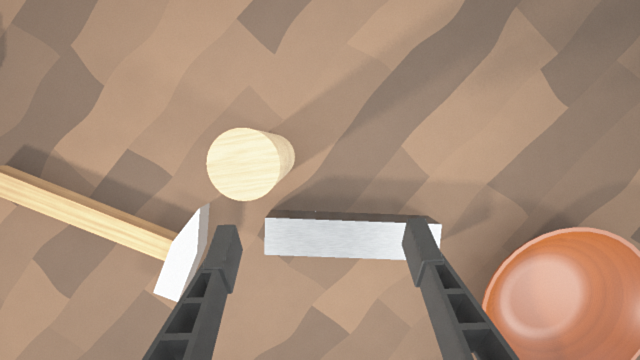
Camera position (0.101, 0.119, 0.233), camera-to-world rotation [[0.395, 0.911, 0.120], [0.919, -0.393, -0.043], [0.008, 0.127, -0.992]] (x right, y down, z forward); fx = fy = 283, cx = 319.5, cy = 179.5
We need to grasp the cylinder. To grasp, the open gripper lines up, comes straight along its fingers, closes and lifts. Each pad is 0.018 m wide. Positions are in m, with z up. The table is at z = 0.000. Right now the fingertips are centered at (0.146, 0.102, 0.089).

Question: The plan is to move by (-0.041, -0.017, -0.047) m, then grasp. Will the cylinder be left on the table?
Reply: No.

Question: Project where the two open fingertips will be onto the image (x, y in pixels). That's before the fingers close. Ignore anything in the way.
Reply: (209, 171) and (337, 166)

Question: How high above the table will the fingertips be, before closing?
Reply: 0.042 m

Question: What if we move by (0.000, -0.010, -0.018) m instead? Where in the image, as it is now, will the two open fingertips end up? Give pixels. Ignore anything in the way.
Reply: (232, 233) and (378, 228)

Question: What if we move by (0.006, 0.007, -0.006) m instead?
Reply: (259, 238) and (416, 233)
